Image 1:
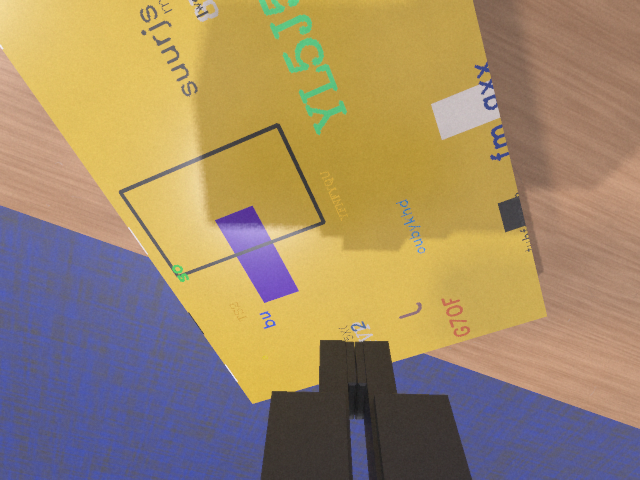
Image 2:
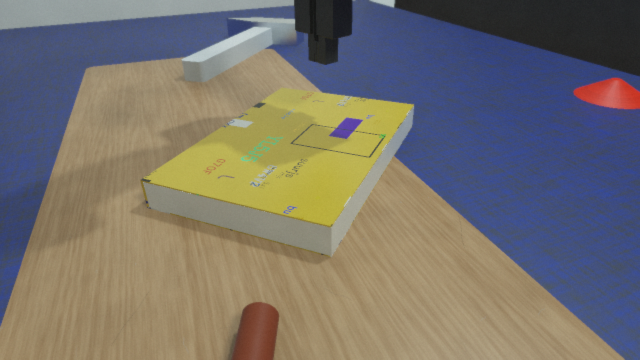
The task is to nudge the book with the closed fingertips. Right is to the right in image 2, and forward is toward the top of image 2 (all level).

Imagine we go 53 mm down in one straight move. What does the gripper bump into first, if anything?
The book
